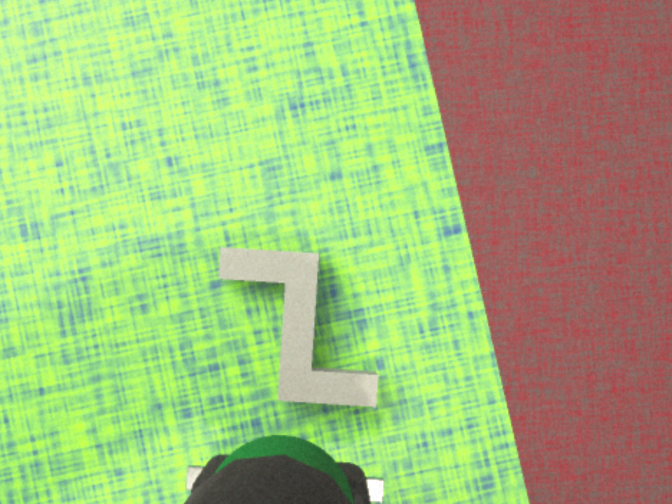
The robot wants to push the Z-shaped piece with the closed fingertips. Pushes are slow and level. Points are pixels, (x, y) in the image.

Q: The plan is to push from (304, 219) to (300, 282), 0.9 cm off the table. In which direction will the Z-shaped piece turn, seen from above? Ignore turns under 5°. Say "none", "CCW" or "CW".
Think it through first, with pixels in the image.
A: In the image, it goes mostly down.
The center of mass is at (298, 325).
The push's line passes through the center of mass.
Pushing down, through the center of mass, slides it with almost no turn.
Answer: none
